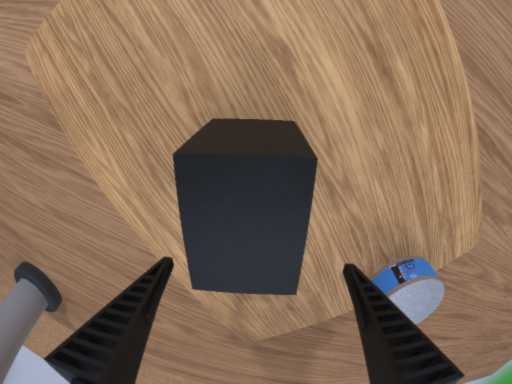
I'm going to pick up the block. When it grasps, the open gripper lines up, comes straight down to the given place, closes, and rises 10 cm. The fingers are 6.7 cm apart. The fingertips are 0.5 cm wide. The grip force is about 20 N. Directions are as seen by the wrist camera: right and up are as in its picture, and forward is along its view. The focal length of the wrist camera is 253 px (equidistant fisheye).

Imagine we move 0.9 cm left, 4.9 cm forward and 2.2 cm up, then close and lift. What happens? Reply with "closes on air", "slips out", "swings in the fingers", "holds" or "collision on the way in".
holds

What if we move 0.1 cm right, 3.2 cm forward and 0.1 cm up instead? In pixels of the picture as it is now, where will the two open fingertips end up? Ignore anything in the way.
[193, 243] and [324, 248]

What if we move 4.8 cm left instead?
[79, 252] and [220, 270]
